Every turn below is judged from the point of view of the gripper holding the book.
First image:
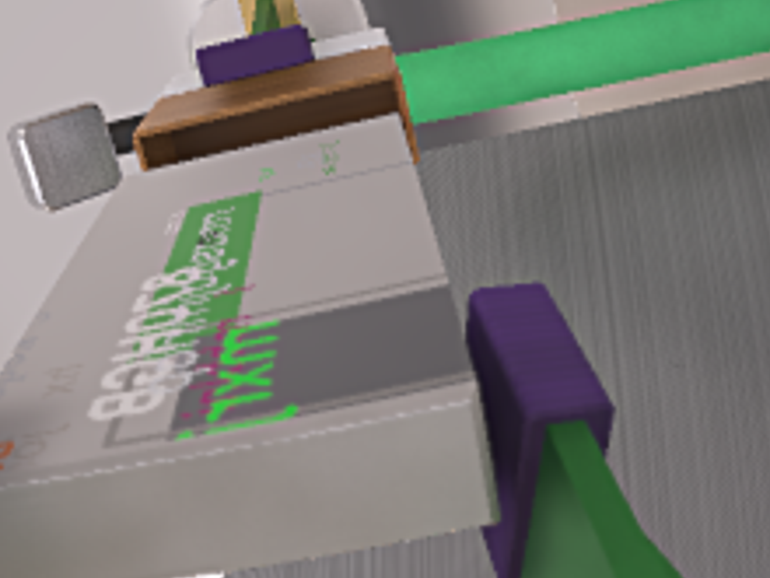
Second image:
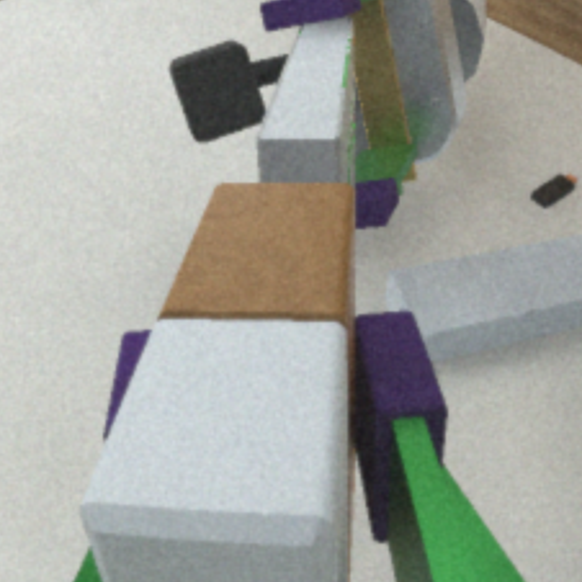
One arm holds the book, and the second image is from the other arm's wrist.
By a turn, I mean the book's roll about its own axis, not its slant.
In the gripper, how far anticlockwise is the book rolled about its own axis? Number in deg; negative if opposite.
10.8
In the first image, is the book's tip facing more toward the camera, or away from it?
away
